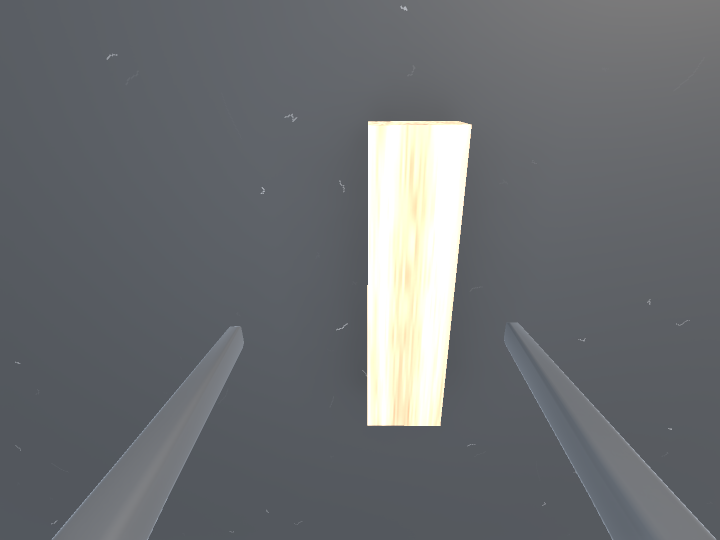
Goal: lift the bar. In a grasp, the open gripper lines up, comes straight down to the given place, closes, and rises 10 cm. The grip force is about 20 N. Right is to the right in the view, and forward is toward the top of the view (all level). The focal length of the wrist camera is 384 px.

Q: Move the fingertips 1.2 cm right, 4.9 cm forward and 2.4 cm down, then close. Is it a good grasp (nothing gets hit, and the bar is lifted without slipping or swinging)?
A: Yes.

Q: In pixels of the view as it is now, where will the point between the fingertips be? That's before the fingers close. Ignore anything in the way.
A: (407, 182)

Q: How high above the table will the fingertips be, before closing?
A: 1.1 cm

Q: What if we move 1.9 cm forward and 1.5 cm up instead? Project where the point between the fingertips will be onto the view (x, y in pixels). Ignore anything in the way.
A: (373, 308)
